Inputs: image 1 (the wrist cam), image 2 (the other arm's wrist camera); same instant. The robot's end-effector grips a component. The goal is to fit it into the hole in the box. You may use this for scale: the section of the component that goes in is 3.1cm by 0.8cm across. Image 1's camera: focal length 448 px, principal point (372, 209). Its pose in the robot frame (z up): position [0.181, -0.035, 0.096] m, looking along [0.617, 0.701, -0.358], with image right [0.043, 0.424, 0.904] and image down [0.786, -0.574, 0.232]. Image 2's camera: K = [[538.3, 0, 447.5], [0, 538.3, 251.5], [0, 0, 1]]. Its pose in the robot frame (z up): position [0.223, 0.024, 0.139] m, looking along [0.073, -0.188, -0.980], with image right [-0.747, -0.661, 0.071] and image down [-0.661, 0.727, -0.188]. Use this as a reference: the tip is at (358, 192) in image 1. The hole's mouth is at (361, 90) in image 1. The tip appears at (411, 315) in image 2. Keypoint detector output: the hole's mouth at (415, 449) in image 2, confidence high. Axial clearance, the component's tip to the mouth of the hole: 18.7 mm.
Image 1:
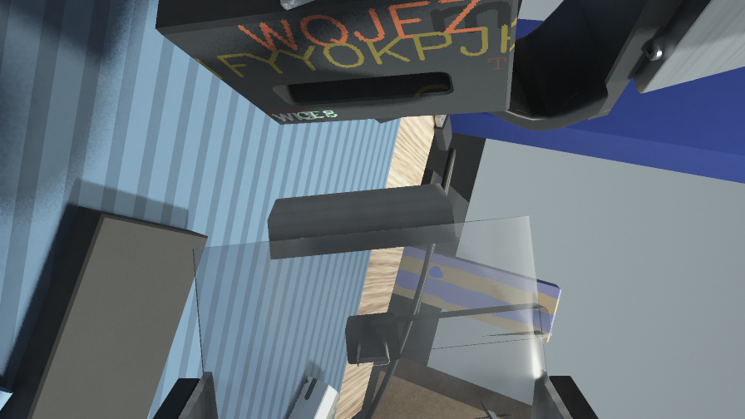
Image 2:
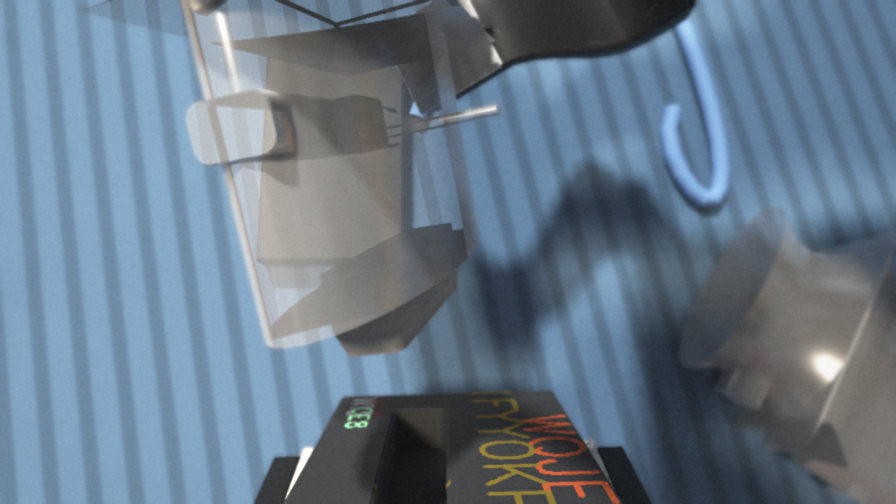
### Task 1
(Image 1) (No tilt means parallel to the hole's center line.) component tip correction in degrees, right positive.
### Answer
8
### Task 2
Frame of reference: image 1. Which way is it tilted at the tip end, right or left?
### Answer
left
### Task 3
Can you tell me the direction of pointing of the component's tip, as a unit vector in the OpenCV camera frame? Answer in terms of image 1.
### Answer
[-0.10, -0.99, 0.04]
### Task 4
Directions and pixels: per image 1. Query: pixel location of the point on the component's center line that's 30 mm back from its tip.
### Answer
(375, 367)
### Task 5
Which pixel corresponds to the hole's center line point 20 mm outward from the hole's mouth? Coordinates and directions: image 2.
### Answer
(411, 305)
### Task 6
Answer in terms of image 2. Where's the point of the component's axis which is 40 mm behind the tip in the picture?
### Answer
(349, 6)
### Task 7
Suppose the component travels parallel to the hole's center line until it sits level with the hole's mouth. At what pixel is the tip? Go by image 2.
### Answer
(415, 450)
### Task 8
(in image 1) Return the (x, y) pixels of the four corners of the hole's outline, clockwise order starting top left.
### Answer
(271, 87), (447, 72), (452, 93), (291, 105)
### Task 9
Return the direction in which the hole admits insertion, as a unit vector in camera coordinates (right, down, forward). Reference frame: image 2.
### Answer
[0.03, 1.00, 0.07]
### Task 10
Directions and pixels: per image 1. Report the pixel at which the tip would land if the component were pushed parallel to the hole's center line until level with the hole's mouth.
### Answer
(362, 90)
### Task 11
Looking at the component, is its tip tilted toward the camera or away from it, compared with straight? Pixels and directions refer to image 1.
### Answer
toward
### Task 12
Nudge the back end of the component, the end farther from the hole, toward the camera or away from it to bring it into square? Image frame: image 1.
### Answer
Toward the camera
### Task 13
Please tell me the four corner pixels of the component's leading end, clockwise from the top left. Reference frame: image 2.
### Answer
(344, 357), (417, 290), (459, 285), (402, 352)
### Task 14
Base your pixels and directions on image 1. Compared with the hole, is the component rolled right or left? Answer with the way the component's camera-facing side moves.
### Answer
right
